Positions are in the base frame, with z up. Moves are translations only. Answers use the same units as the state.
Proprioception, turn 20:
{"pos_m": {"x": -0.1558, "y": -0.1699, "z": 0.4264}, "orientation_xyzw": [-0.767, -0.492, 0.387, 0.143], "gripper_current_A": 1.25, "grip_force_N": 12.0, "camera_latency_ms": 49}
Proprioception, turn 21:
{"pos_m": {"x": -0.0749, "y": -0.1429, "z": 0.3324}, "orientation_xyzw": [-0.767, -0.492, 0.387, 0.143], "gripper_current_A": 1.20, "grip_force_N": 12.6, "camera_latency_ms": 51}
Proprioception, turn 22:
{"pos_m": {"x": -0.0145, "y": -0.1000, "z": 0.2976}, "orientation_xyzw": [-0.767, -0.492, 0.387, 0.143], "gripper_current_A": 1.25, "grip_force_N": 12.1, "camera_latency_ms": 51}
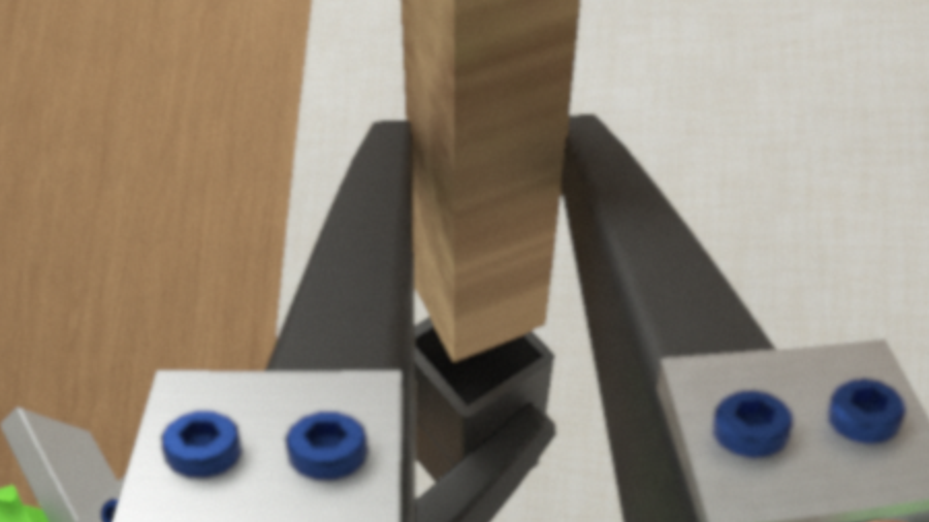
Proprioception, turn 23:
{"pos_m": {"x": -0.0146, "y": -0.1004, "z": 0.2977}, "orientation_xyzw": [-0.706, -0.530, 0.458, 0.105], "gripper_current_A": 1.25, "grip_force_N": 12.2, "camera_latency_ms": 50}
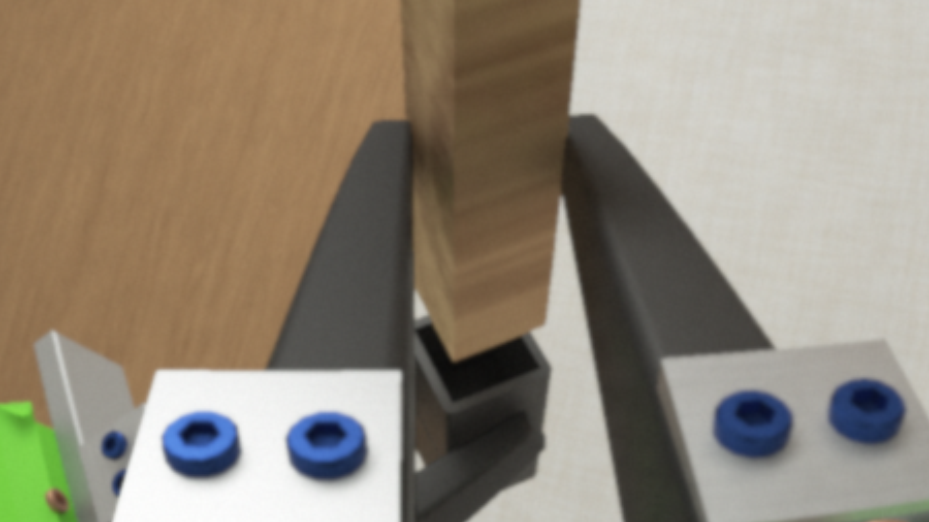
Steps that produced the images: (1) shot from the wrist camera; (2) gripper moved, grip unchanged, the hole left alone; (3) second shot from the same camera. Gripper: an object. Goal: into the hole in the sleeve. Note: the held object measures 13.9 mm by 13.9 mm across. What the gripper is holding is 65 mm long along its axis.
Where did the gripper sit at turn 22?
{"x": -0.0145, "y": -0.1000, "z": 0.2976}
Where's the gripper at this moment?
{"x": -0.0146, "y": -0.1004, "z": 0.2977}
